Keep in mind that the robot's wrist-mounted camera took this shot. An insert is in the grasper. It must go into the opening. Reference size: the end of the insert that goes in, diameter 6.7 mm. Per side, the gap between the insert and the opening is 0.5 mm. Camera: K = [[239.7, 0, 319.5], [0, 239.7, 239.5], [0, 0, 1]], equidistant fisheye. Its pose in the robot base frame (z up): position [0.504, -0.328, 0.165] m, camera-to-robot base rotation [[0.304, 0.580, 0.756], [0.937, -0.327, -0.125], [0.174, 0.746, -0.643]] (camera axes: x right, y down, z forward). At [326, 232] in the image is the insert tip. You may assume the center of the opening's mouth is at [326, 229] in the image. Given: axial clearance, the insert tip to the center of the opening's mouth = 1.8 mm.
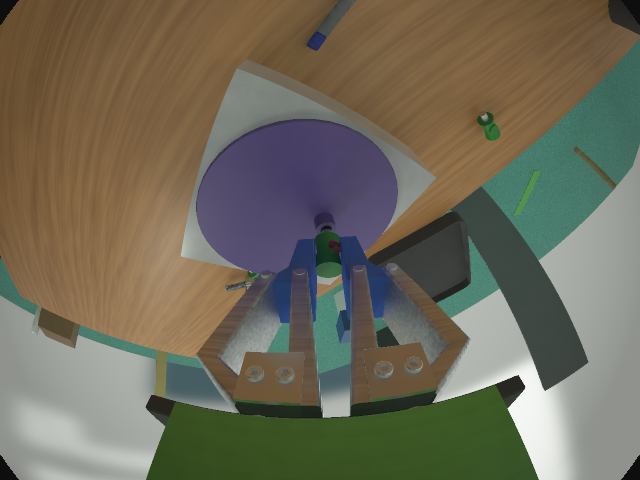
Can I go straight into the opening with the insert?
Not yet. Swing the insert's rear end 9° right, pivoting on its tip. Then push it straight in.
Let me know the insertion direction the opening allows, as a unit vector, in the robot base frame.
[0.00, 0.00, -1.00]
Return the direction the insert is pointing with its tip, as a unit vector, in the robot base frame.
[0.03, 0.15, -0.99]
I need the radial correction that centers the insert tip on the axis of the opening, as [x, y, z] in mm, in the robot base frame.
[-0.3, 0.1, 0.0]
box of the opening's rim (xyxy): [320, 225, 331, 233]
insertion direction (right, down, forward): [-0.17, -0.75, 0.64]
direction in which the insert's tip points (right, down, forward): [-0.03, -0.77, 0.64]
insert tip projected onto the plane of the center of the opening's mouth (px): [326, 230]
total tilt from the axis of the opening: 9°
